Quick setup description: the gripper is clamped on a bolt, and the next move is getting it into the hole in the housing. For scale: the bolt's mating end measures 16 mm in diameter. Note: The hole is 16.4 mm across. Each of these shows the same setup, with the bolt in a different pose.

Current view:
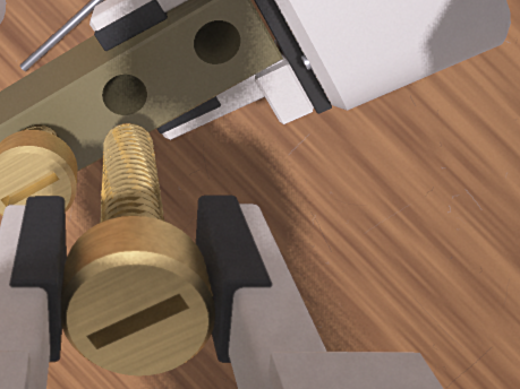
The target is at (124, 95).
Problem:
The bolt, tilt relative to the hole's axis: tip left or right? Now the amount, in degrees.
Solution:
Right, 1.8°
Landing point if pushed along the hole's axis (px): (123, 105)
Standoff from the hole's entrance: 29 mm

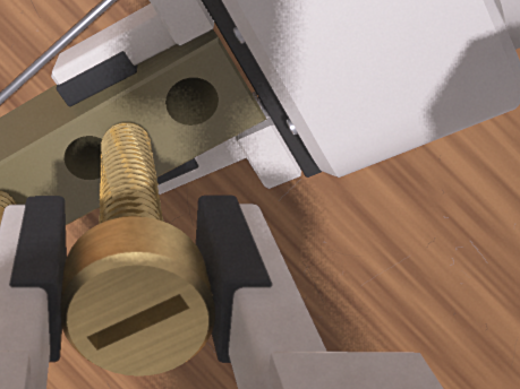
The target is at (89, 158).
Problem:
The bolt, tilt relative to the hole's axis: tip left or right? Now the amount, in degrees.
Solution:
Right, 1.2°
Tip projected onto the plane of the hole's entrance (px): (125, 140)
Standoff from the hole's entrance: 2 mm

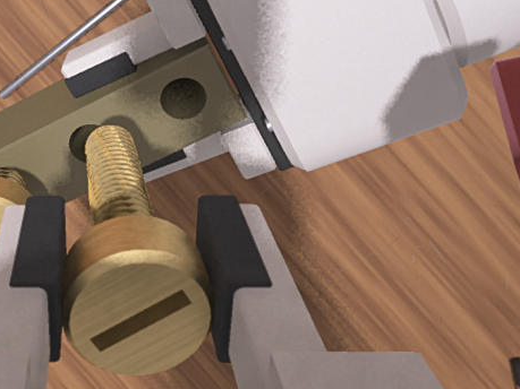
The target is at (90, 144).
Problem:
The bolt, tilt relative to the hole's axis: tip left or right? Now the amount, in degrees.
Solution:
Left, 4.1°
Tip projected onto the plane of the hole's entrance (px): (108, 111)
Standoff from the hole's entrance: 25 mm

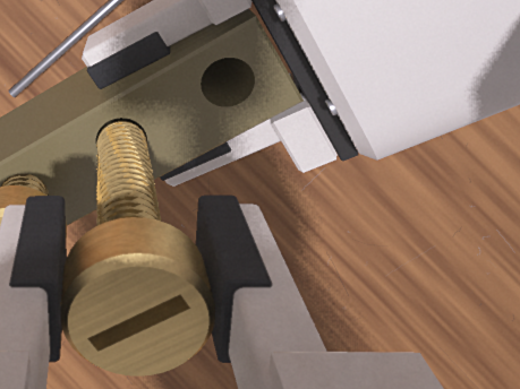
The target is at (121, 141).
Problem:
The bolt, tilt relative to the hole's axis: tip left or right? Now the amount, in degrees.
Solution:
0.0°
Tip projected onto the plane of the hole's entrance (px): (121, 141)
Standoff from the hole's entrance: 1 mm

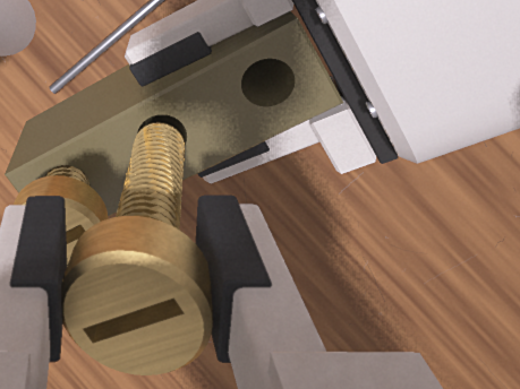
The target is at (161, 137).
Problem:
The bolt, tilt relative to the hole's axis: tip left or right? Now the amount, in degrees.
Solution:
Right, 7.0°
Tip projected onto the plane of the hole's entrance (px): (158, 132)
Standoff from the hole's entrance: 8 mm

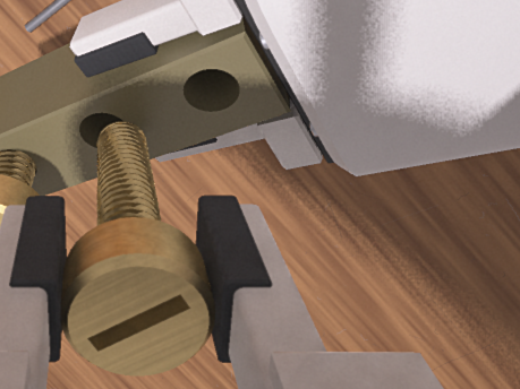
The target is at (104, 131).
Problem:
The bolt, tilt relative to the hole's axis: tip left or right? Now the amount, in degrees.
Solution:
Left, 5.5°
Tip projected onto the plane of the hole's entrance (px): (122, 132)
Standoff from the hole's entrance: 5 mm

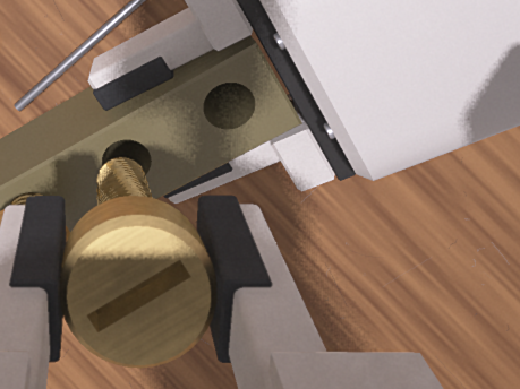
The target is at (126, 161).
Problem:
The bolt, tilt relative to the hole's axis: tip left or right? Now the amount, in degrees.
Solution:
Left, 1.4°
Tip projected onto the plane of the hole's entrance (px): (120, 169)
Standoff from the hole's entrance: 7 mm

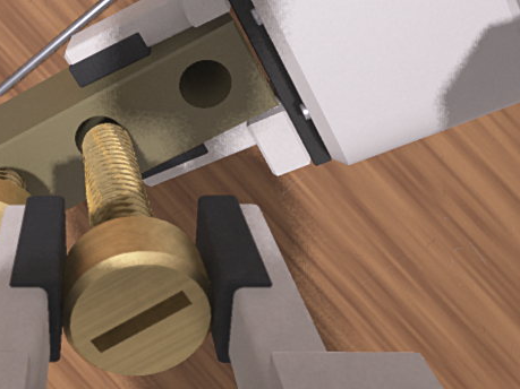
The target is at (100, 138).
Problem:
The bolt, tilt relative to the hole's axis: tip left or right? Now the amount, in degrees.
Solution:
Left, 4.3°
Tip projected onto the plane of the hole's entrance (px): (106, 138)
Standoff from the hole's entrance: 4 mm
